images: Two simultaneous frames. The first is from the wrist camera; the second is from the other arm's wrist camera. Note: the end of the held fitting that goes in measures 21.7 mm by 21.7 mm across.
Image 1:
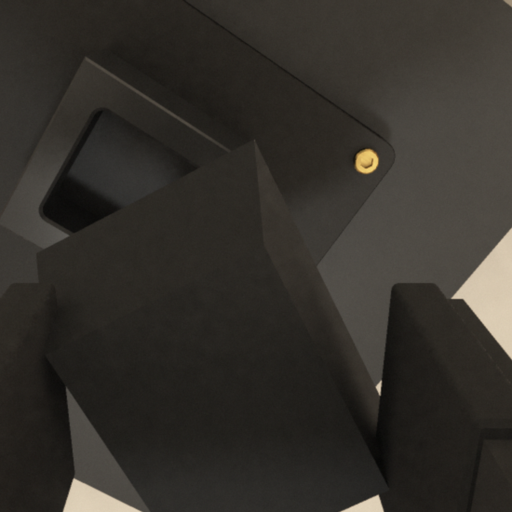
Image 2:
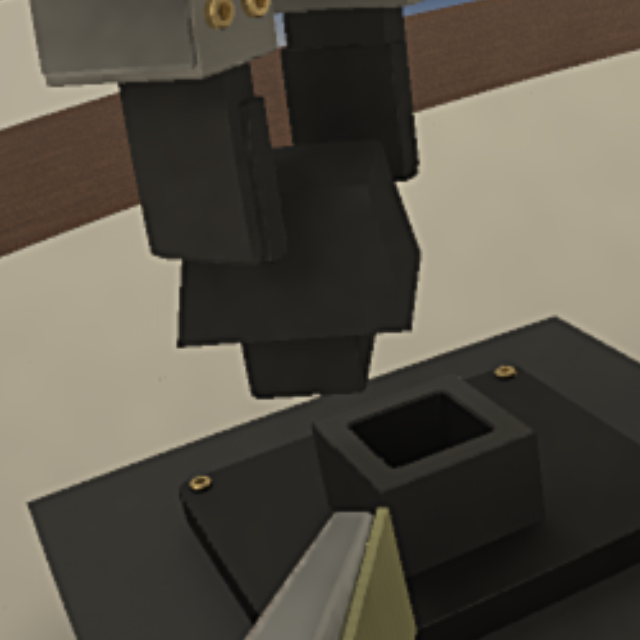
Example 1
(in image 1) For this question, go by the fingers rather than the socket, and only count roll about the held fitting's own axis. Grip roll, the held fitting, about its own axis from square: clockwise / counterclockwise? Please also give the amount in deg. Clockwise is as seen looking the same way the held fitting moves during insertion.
counterclockwise, 27°
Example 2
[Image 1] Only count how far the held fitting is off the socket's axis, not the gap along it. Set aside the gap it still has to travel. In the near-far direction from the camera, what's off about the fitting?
It's too far from the camera.
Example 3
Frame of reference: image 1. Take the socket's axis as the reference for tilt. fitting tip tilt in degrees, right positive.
-2
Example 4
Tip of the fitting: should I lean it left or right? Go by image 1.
Right.
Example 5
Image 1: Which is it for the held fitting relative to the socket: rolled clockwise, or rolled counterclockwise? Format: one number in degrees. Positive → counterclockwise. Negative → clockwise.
-30
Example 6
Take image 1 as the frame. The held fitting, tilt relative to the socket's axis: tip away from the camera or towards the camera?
away
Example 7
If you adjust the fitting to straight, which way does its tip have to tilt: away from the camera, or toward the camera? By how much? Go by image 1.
Toward the camera, 4 degrees
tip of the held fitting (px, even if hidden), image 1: (213, 292)
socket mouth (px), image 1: (123, 196)
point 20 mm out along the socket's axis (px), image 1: (105, 231)
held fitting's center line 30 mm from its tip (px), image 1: (221, 380)
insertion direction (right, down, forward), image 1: [0.00, -0.39, 0.92]
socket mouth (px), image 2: (419, 426)
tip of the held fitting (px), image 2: (315, 367)
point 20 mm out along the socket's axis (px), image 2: (405, 337)
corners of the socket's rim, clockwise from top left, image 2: (346, 424), (442, 389), (495, 429), (393, 468)
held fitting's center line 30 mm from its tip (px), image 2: (293, 220)
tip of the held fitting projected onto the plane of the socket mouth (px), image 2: (334, 459)
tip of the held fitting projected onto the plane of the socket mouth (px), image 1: (215, 248)
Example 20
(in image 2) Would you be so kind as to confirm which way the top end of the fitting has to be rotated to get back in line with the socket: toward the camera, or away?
Away
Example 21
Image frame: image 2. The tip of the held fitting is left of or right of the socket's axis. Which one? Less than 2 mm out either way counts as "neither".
left
